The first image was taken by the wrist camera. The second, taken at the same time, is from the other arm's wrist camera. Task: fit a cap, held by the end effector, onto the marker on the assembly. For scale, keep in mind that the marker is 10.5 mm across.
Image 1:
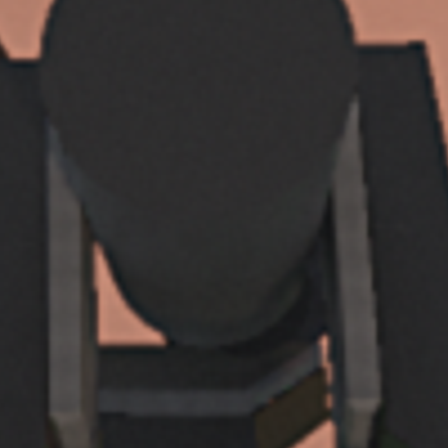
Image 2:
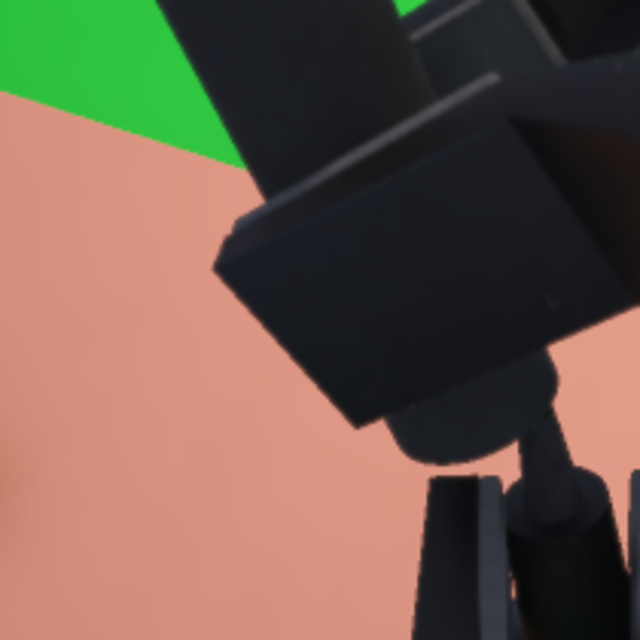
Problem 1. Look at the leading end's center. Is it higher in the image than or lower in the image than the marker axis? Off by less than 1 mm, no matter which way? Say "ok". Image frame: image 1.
higher

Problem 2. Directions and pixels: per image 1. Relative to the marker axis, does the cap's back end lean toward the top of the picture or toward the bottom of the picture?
up
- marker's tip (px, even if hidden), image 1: [249, 298]
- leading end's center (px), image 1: [208, 243]
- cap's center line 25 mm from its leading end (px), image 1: [204, 174]
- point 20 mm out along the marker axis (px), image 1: [256, 318]
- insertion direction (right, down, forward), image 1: [0.00, 0.11, 0.99]
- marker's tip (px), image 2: [534, 410]
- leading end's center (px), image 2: [477, 407]
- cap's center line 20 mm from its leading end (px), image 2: [372, 194]
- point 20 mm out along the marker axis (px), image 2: [487, 193]
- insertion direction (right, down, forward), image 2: [0.14, 0.79, 0.59]
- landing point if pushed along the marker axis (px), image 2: [484, 435]
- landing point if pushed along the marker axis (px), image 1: [208, 241]
